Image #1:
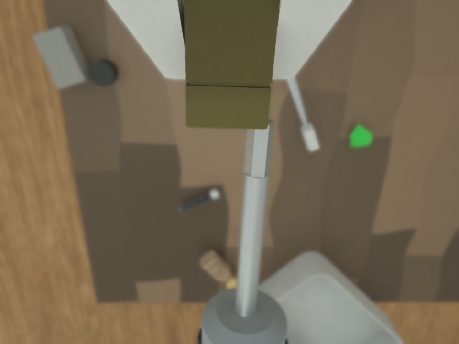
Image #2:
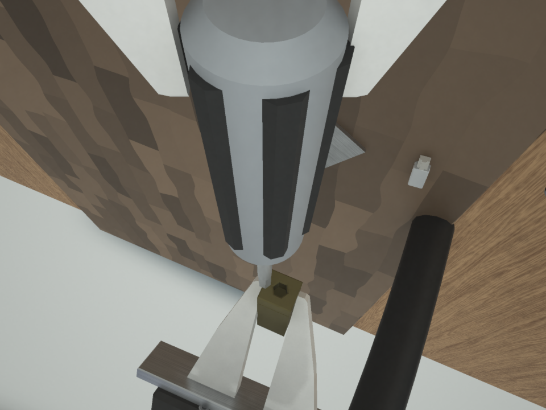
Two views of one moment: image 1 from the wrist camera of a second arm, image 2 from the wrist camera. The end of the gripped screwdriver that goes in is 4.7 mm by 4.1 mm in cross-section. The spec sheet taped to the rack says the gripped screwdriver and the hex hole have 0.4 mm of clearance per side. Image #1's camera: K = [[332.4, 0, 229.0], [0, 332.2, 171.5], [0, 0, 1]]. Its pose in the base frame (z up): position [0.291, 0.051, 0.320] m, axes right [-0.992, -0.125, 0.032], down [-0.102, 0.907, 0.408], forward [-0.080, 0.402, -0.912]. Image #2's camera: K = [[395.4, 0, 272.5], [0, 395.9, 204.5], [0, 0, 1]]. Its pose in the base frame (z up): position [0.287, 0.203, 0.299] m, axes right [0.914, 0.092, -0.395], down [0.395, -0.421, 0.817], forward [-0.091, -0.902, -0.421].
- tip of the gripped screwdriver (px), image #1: (261, 120)
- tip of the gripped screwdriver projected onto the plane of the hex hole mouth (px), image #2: (264, 282)
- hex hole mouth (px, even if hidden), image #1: (226, 117)

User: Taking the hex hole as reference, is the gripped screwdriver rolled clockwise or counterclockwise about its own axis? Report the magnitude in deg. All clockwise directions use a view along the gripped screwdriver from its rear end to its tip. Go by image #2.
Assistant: counterclockwise, 1°
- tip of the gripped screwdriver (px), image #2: (264, 282)
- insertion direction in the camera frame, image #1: [0.04, -0.89, -0.45]
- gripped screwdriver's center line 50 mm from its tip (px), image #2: (264, 222)
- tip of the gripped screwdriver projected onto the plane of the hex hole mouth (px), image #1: (261, 119)

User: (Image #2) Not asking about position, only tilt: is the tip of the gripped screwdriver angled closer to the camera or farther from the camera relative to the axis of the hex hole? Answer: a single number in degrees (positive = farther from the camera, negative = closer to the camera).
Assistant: 2

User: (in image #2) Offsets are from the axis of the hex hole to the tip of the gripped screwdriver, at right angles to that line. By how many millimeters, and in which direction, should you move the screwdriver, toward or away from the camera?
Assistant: 1.8 mm toward the camera

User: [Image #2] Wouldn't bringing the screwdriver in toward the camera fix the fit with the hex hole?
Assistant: Yes
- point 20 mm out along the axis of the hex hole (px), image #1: (222, 214)
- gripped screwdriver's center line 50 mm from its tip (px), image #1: (243, 326)
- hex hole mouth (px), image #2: (280, 289)

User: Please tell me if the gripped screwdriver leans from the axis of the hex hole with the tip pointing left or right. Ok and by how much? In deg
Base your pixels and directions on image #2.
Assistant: right, 1°
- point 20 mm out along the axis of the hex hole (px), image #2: (283, 269)
